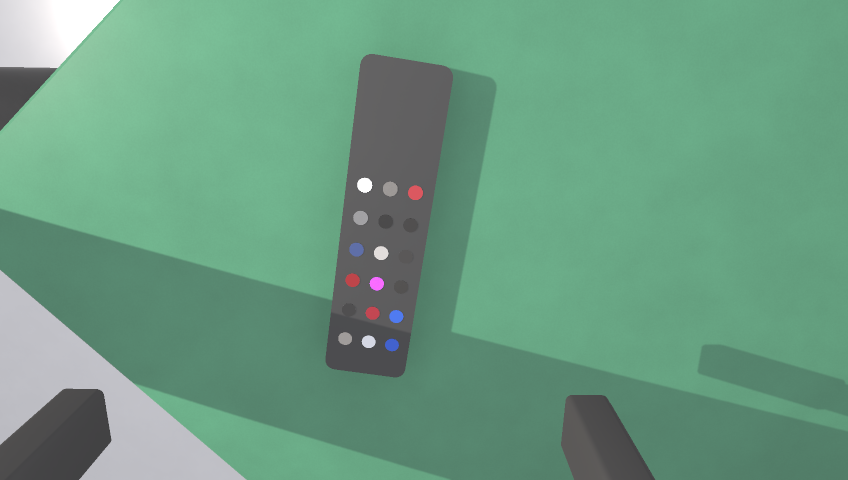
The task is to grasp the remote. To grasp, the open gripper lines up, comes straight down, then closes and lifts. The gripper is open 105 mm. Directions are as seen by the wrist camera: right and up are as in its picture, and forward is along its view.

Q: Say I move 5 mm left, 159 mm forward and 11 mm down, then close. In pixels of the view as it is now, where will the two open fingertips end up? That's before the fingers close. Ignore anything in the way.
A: (274, 339) and (476, 342)

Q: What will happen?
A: It's held firmly, and lifts cleanly.

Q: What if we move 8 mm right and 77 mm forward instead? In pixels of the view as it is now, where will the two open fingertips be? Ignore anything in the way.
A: (248, 349) and (531, 353)

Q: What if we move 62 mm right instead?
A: (378, 416) and (828, 421)

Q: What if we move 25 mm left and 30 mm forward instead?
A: (81, 383) and (450, 387)

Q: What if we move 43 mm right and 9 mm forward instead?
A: (304, 404) and (726, 409)

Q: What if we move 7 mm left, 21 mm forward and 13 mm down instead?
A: (124, 439) and (516, 444)

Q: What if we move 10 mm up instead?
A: (110, 374) and (564, 380)
